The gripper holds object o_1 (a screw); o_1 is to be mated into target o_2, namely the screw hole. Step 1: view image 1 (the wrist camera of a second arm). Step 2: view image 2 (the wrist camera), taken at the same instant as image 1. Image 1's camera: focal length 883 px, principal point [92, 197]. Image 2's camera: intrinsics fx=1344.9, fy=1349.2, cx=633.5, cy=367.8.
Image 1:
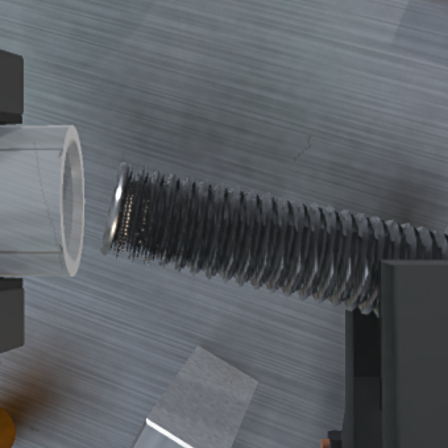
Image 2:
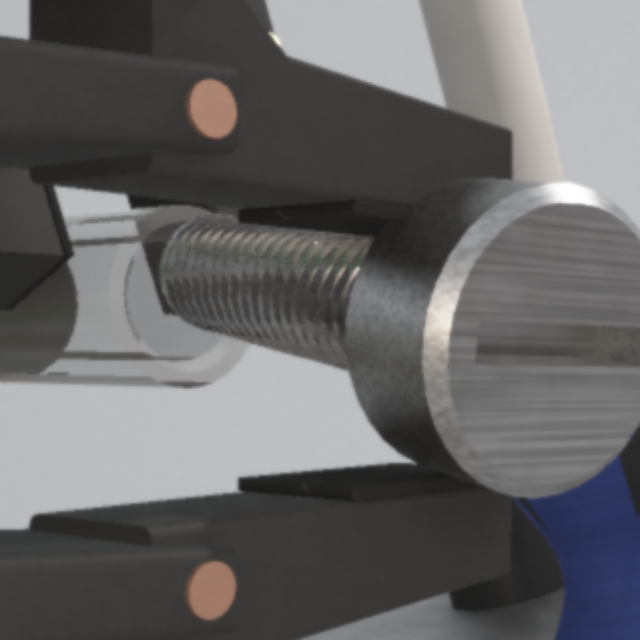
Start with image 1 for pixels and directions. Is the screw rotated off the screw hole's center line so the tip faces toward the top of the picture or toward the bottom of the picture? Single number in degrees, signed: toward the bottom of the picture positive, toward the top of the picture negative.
-13
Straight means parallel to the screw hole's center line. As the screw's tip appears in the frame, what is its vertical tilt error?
Tip tilted up
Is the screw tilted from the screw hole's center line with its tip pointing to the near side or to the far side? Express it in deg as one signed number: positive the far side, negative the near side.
-8
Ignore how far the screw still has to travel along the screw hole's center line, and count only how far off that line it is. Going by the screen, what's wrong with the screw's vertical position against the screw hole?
It's low
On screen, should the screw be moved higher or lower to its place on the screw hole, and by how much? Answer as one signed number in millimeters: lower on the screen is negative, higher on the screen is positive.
+1.2 mm
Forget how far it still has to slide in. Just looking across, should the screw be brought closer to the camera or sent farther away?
farther away
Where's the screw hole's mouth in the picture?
[73, 200]
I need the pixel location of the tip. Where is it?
[110, 207]
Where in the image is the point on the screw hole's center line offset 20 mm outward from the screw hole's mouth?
[194, 200]
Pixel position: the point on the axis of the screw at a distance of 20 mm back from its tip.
[231, 234]
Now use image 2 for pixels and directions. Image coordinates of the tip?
[213, 271]
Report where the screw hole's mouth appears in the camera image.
[188, 296]
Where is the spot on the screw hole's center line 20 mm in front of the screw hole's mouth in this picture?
[289, 294]
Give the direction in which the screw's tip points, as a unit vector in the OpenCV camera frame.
[-0.69, -0.15, 0.71]
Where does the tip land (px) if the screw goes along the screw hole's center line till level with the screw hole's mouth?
[181, 273]
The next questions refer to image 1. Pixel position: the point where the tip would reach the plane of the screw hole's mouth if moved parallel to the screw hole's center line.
[70, 208]
